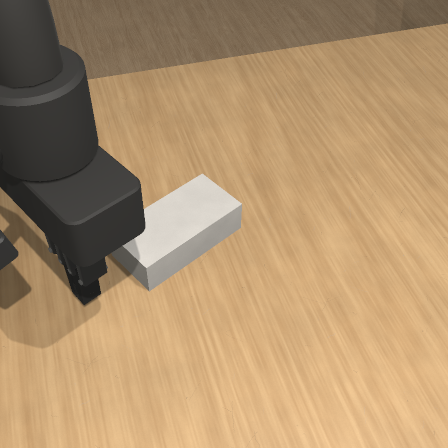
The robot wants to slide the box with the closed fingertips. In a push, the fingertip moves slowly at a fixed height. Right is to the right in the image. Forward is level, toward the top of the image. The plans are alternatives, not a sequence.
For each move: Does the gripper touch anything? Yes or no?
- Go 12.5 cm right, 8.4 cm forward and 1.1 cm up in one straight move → Yes
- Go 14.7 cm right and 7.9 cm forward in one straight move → Yes
